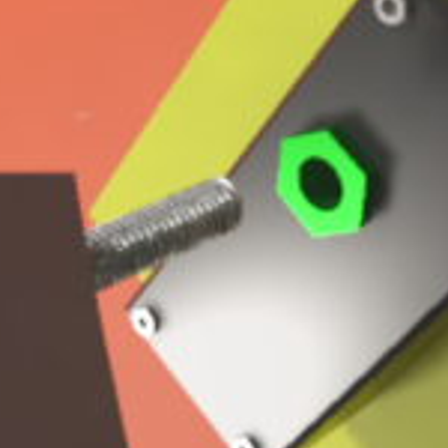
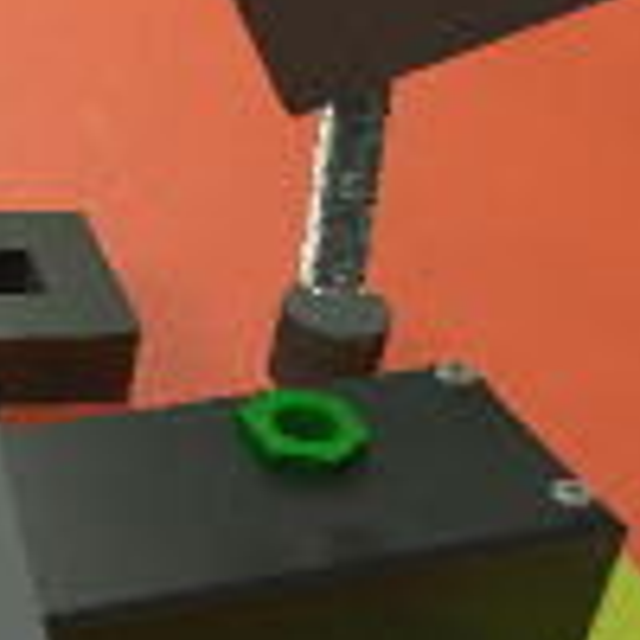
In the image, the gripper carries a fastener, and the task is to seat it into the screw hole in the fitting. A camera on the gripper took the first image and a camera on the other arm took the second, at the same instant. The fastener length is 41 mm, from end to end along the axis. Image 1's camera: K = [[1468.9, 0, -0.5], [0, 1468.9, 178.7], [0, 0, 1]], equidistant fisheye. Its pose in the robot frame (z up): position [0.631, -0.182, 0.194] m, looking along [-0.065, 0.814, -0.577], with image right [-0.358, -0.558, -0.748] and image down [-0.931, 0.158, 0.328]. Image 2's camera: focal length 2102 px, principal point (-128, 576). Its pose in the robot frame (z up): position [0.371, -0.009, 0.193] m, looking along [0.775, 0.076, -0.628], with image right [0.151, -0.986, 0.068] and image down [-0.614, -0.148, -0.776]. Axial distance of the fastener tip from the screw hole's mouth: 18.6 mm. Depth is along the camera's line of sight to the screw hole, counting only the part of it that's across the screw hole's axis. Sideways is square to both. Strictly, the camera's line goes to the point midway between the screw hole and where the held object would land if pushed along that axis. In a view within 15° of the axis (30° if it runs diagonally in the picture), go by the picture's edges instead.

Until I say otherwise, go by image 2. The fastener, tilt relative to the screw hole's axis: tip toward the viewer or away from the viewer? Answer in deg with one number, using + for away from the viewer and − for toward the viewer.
-1.4
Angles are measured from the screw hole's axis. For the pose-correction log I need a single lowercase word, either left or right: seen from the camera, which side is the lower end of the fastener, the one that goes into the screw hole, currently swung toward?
right
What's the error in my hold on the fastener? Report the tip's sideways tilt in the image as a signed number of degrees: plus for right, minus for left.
4.9°
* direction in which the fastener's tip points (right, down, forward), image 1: [0.80, -0.31, 0.51]
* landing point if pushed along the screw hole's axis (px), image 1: (309, 159)
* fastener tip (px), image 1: (224, 203)
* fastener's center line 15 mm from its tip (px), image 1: (140, 240)
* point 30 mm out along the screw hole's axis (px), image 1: (178, 261)
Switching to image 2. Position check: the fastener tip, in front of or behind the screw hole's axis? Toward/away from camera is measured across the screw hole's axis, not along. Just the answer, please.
behind
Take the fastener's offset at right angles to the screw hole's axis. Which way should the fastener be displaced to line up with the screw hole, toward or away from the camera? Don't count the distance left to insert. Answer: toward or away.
toward
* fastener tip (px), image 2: (332, 282)
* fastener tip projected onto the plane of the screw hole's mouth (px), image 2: (302, 406)
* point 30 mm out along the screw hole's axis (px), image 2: (354, 216)
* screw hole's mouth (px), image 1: (320, 184)
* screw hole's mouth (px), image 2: (304, 423)
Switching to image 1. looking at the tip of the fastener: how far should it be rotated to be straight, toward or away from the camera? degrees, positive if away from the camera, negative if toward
+4.2°
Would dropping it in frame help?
Yes
